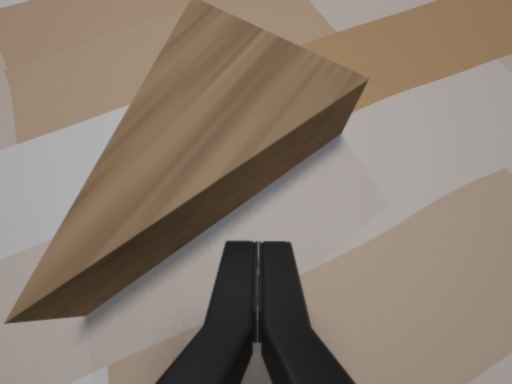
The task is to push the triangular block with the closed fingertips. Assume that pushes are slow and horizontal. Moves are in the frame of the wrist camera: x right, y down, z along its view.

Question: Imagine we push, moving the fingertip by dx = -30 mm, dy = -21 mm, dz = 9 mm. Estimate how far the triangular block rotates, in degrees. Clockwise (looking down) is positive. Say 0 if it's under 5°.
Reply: 26
